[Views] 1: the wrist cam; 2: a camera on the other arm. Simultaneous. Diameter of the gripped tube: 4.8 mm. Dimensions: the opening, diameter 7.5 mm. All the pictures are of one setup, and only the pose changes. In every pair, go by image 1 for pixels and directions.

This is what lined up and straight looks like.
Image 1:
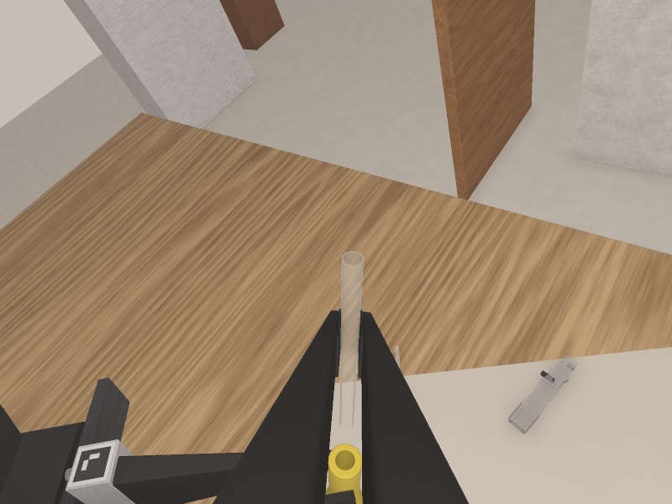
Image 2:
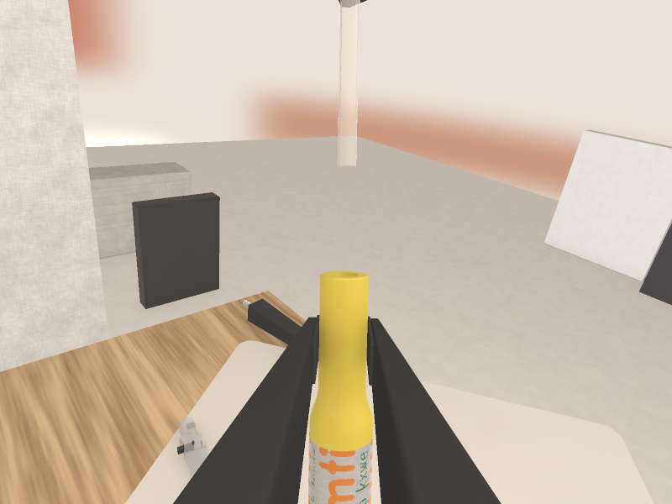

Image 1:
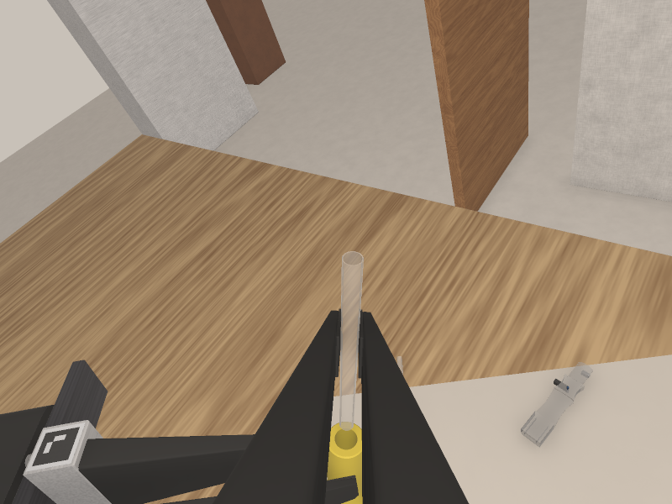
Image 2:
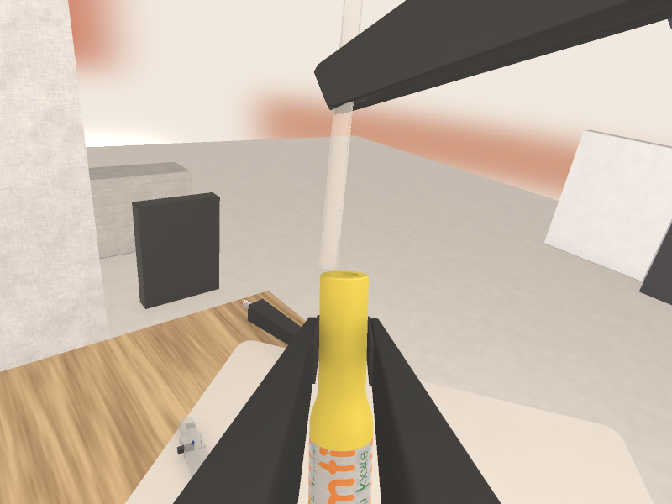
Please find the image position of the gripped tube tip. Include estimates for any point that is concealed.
(346, 423)
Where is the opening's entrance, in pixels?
(346, 438)
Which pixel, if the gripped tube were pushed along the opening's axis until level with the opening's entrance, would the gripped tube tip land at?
(346, 426)

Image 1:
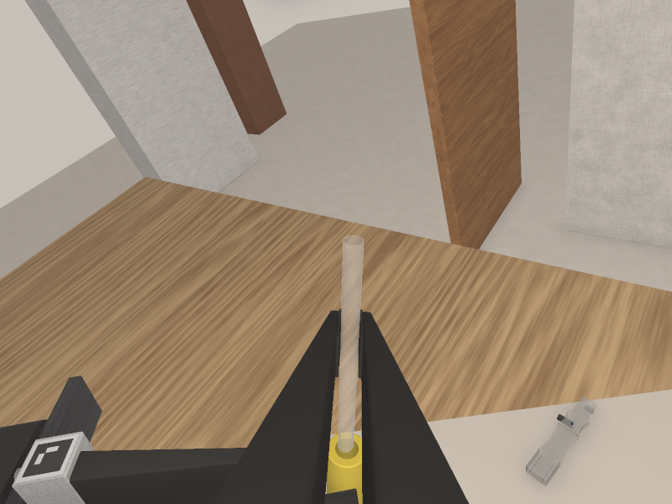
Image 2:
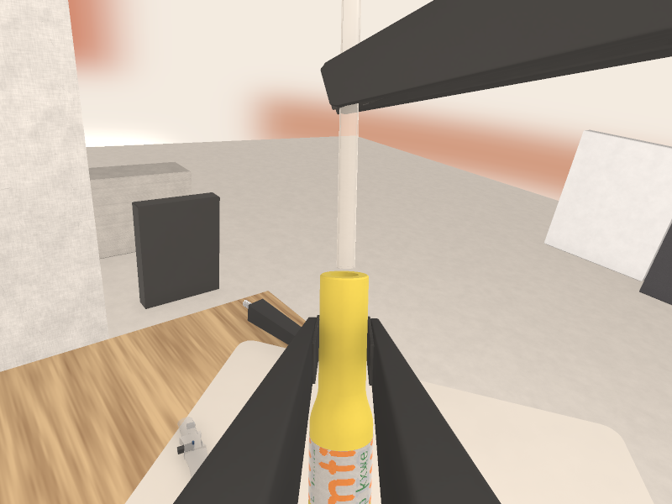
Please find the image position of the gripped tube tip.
(345, 445)
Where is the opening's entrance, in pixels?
(346, 448)
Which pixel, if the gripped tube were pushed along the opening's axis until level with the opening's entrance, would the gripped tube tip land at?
(345, 449)

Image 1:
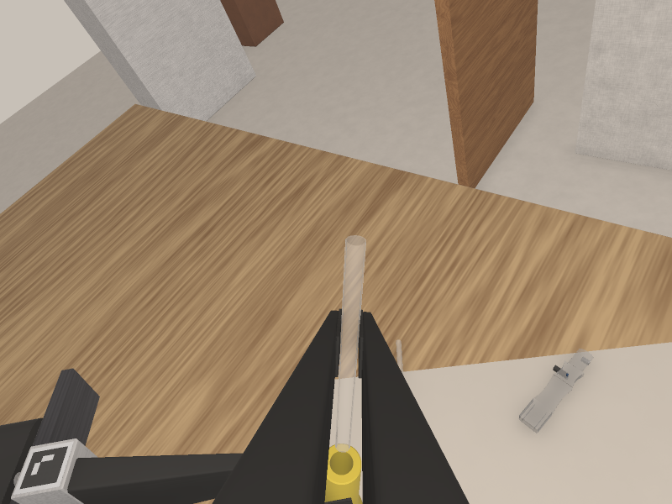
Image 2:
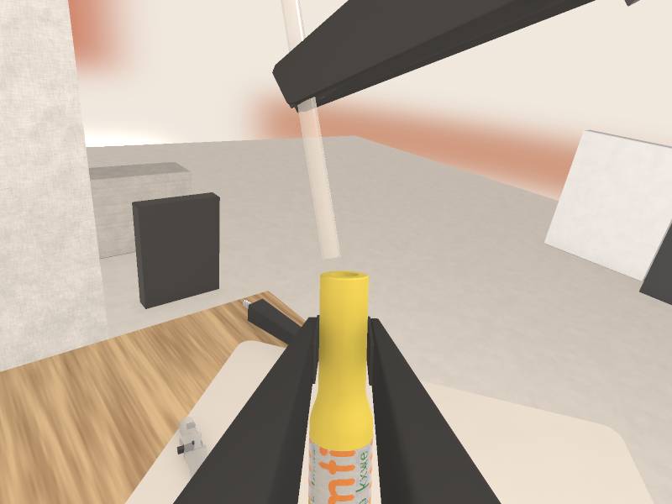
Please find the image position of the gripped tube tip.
(342, 445)
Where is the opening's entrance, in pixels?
(341, 462)
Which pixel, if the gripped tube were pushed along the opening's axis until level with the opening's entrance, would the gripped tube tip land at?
(342, 451)

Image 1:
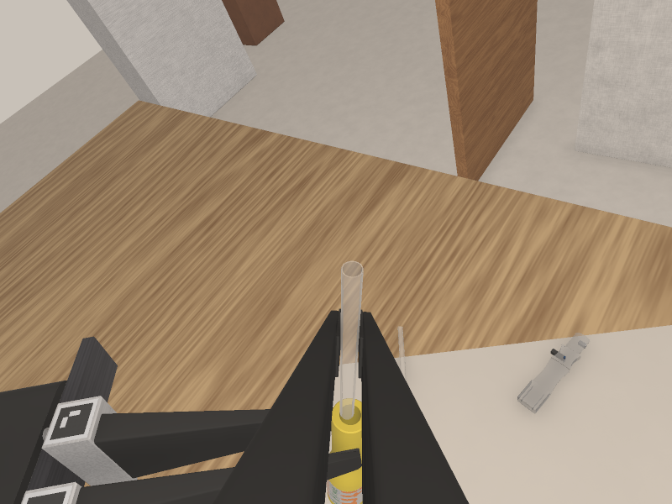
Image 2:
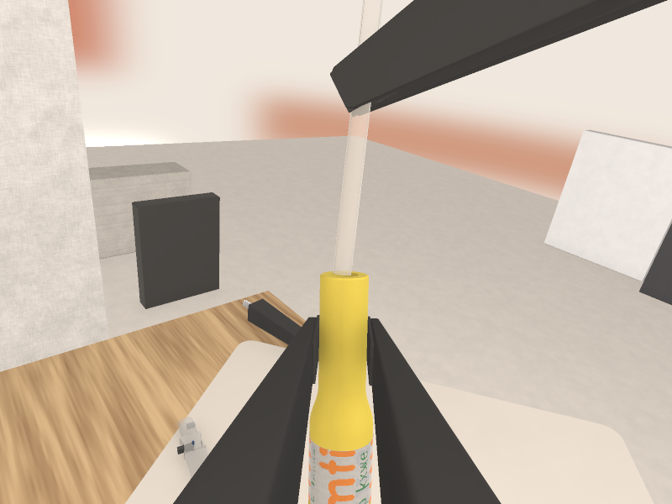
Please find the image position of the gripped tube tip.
(346, 412)
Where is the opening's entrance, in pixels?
(350, 414)
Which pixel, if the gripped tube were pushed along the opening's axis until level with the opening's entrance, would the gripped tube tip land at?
(346, 413)
